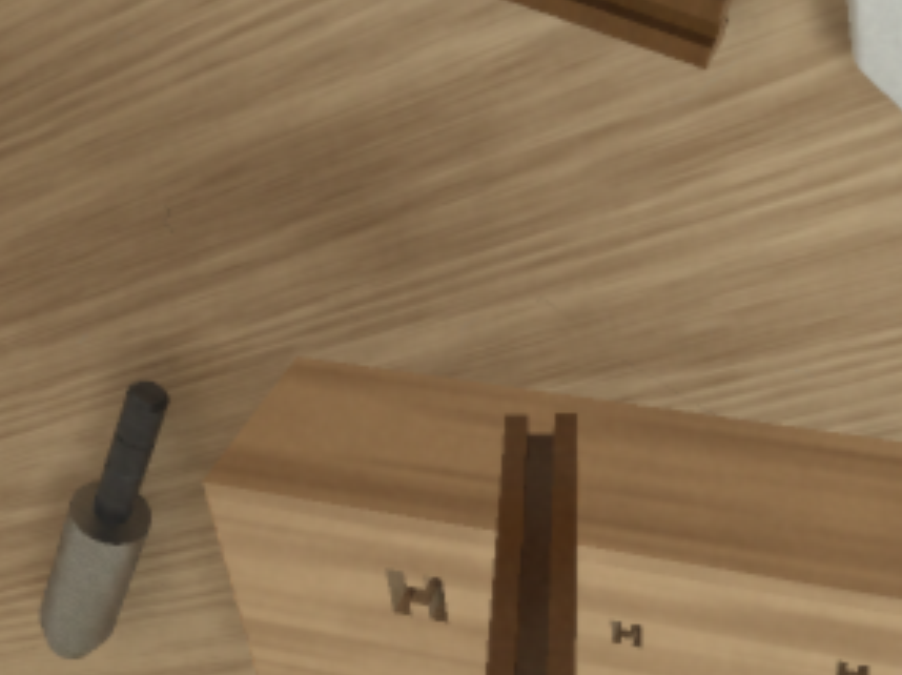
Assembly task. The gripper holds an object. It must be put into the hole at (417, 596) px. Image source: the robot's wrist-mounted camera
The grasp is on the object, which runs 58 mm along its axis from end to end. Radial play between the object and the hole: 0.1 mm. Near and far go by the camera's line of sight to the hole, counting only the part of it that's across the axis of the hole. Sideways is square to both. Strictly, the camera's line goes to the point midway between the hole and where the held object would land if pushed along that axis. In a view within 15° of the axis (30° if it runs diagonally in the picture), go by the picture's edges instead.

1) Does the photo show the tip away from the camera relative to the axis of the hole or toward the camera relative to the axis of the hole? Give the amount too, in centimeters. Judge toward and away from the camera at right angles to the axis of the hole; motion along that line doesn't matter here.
Toward, 4.22 cm

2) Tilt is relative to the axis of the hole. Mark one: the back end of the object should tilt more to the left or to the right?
left

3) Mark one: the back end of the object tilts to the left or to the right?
right

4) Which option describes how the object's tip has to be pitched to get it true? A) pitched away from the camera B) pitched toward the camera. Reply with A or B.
B

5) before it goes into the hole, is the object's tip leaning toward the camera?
no

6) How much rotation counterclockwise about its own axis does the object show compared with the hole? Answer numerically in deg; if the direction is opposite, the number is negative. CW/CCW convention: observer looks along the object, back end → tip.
-2

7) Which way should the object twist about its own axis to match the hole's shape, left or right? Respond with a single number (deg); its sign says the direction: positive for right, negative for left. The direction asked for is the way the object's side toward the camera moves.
-2
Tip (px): (542, 444)
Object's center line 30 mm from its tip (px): (535, 610)
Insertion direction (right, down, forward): [0.31, -0.67, 0.67]
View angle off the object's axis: 31 deg
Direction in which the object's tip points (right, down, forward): [0.01, -0.61, 0.79]

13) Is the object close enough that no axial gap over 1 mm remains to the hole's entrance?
No
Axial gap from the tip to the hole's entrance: 0.82 cm
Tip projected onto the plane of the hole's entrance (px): (565, 402)
